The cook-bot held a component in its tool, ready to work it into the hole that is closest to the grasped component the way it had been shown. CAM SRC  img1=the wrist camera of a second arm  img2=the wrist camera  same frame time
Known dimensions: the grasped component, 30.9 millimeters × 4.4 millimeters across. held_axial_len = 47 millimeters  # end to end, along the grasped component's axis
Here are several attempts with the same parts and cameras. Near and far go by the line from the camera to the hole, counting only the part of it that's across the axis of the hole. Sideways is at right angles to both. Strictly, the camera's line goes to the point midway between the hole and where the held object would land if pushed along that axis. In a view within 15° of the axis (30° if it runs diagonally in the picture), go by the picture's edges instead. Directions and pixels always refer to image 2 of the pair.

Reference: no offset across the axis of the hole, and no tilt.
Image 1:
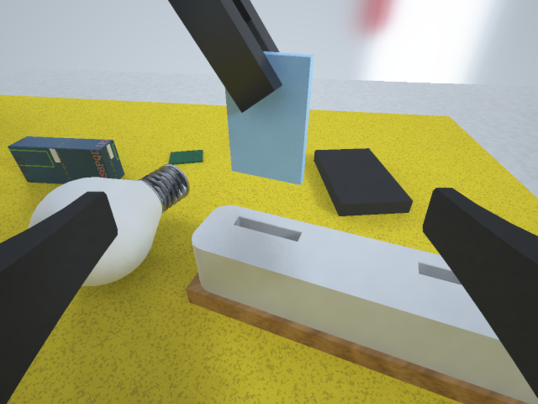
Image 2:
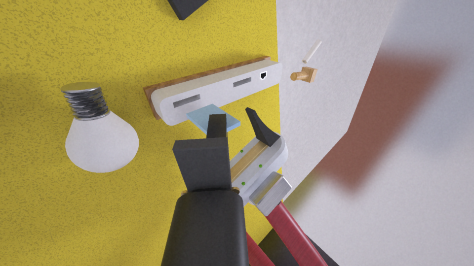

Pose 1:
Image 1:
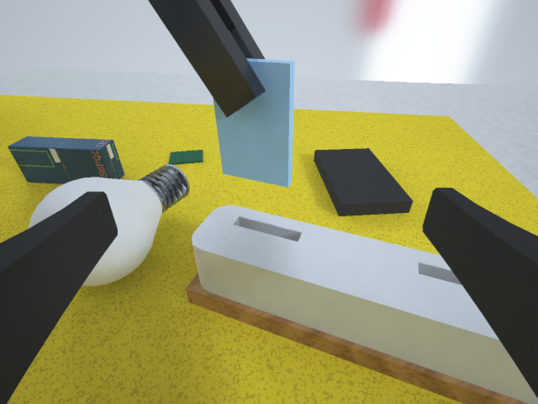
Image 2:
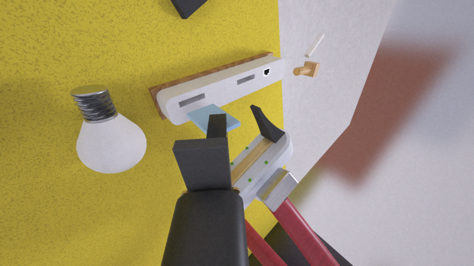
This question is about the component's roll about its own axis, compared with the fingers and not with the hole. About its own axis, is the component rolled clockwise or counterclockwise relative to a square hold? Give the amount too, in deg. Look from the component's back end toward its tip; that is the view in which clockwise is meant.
0.2 deg clockwise

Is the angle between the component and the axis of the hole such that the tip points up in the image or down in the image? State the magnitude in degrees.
1.3 deg up

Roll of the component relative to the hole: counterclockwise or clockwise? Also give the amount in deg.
2.2 deg clockwise

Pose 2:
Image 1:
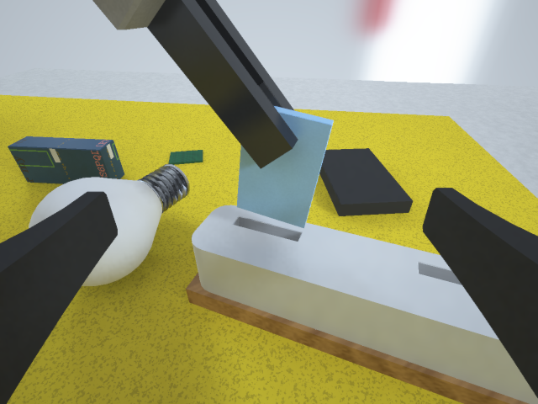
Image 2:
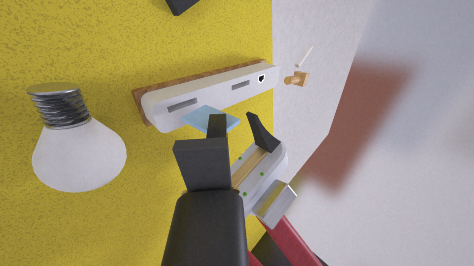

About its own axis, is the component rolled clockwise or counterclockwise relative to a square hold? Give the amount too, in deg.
0.2 deg counterclockwise

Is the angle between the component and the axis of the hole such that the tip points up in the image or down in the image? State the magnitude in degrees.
5.3 deg down

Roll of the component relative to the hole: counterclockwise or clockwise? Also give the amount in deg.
2.7 deg counterclockwise

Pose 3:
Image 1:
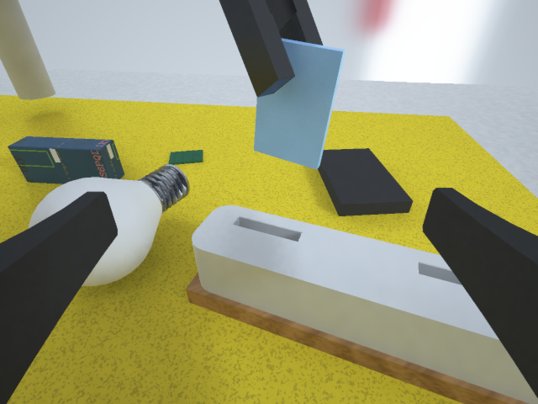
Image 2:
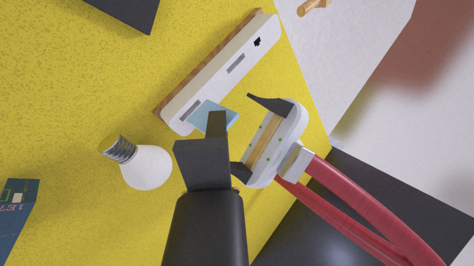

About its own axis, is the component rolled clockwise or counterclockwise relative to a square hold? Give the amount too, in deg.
25.5 deg counterclockwise

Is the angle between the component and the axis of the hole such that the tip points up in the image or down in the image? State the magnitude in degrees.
5.3 deg down

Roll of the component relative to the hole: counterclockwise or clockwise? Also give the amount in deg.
3.5 deg clockwise
